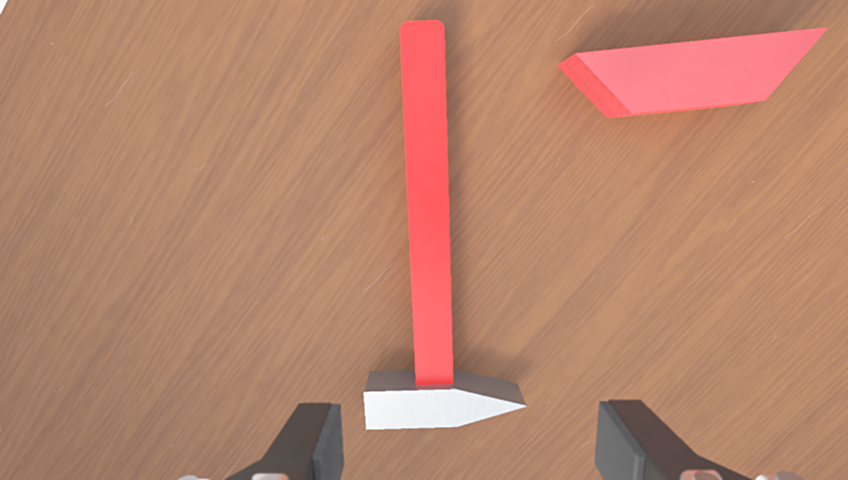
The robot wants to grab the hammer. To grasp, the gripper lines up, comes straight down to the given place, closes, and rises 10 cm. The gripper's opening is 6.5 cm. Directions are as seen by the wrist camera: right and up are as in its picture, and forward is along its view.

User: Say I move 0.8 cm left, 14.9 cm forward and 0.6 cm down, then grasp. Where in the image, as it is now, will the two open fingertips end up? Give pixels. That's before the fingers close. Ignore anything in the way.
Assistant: (377, 331) and (483, 330)

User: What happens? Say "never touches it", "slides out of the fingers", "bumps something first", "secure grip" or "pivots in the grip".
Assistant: secure grip
